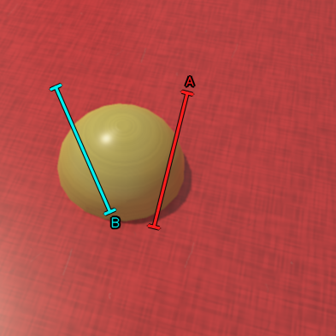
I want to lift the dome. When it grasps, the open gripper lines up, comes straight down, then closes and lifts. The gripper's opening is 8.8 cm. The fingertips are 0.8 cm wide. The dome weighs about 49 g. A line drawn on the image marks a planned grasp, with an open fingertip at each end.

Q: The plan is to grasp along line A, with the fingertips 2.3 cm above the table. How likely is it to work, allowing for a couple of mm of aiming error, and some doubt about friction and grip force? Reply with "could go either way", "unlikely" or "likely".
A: unlikely
